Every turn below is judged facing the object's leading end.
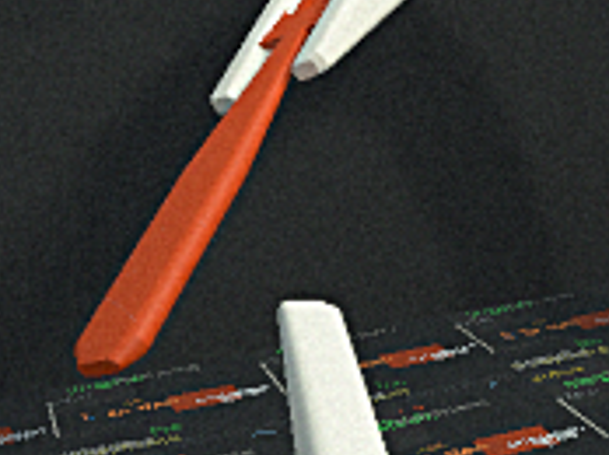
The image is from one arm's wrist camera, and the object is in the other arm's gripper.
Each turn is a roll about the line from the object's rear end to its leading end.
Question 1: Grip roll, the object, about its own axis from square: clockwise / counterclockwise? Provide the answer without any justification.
clockwise
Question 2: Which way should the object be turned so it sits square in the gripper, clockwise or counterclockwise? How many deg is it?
counterclockwise, 7°
